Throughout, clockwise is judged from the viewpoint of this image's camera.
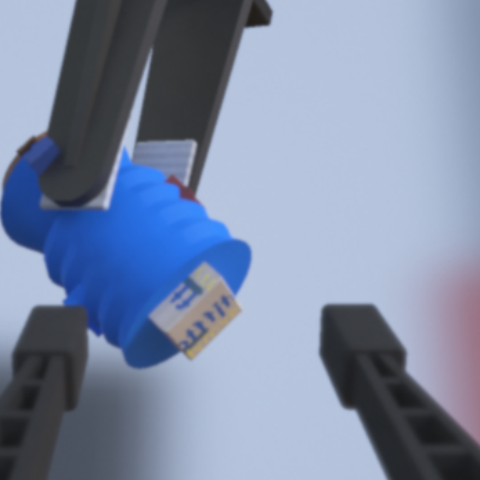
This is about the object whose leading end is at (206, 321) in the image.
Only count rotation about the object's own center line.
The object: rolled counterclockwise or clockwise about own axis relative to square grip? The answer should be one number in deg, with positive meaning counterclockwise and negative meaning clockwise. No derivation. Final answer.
-8.3
